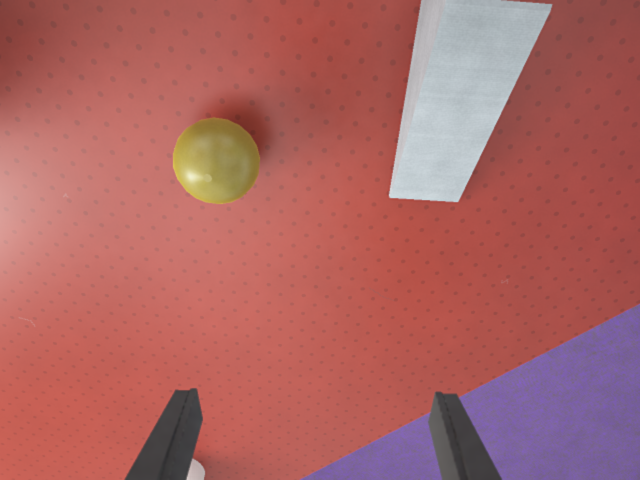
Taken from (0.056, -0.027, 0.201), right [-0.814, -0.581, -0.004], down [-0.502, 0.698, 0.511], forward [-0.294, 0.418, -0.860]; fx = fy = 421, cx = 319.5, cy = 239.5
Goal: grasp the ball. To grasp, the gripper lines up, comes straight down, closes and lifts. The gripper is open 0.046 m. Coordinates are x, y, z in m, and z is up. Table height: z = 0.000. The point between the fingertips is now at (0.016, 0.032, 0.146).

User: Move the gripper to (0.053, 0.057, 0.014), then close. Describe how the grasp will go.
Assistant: It's held firmly, and lifts cleanly.

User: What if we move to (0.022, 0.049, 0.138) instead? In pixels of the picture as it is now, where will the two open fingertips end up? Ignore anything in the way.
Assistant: (150, 404) and (352, 407)
